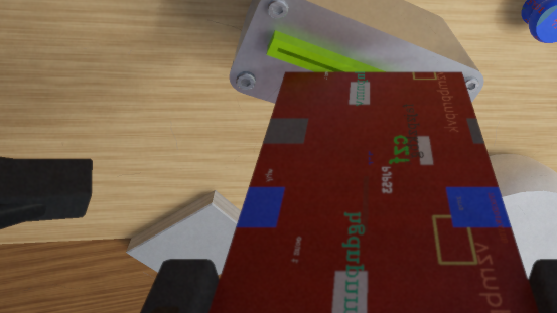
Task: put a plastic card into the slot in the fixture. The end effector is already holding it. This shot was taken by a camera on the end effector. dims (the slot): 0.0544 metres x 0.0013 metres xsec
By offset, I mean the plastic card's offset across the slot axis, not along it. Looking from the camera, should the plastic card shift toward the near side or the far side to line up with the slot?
Far side

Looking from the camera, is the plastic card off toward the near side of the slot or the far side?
Near side

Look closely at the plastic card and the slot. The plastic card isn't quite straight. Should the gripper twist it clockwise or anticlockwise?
clockwise

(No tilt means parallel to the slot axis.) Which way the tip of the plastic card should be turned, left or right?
It should be turned to the left.
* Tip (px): [373, 72]
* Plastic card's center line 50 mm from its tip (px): [373, 210]
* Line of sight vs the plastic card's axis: 34°
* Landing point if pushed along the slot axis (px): [371, 65]
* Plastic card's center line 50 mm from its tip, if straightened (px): [409, 201]
